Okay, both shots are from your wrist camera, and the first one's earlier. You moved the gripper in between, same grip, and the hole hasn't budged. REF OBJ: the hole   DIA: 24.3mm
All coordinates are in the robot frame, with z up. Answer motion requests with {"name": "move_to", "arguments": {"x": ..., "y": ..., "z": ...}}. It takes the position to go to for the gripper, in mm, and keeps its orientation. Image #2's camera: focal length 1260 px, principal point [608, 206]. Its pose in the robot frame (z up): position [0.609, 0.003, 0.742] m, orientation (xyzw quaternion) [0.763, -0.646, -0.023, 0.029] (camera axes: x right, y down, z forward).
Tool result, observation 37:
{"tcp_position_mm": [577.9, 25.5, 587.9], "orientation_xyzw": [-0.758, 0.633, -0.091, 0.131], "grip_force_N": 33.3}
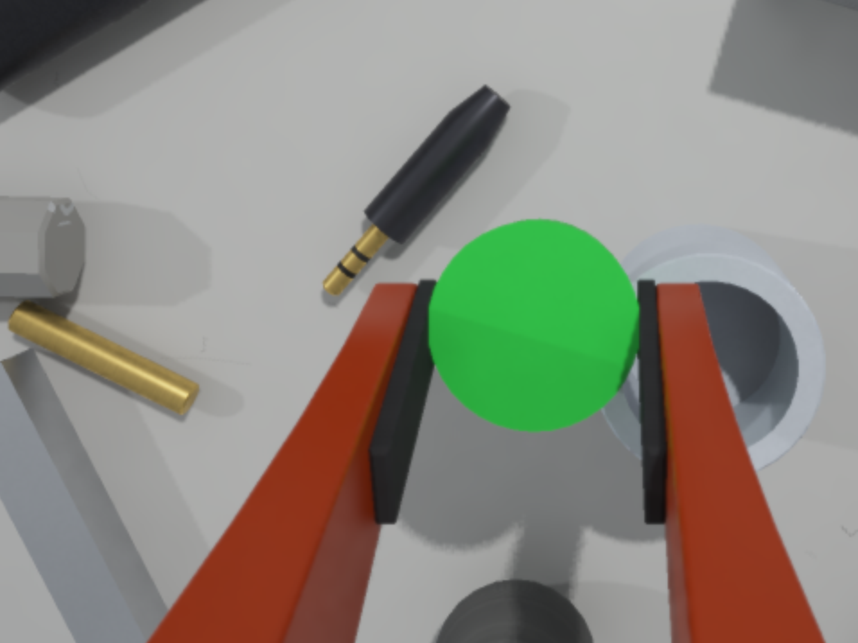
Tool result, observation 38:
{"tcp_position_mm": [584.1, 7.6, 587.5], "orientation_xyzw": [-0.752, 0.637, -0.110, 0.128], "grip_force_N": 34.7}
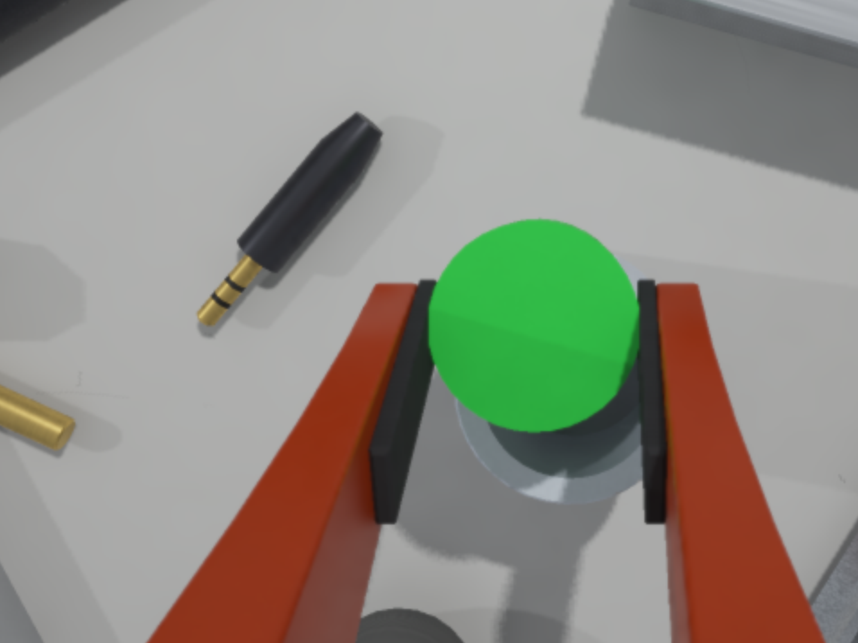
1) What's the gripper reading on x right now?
584.1
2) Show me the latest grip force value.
34.7 N
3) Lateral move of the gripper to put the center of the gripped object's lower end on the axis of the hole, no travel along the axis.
{"name": "move_to", "arguments": {"x": 571.9, "y": 1.9, "z": 587.5}}
